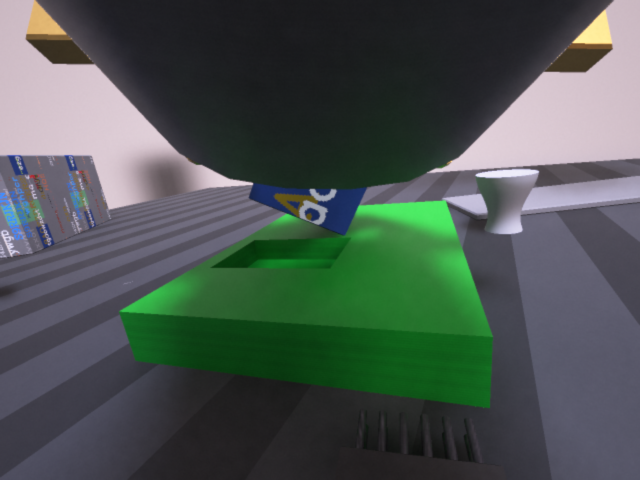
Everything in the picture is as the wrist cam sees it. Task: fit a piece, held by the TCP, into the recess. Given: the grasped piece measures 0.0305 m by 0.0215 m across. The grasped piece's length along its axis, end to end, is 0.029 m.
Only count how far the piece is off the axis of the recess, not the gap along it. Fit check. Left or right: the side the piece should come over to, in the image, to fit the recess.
Left
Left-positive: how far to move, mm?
6 mm
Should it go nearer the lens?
Yes
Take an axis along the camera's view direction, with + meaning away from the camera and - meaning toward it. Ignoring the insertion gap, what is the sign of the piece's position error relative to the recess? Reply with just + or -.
+
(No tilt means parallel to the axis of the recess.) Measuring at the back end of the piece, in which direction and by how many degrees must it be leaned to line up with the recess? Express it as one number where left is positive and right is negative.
+28°
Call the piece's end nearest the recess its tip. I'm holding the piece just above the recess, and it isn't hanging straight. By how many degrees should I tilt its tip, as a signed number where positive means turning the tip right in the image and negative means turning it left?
28°
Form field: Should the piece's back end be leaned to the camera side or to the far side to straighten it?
The back end should be leaned 8° to the far side.
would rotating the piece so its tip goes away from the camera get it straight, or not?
no
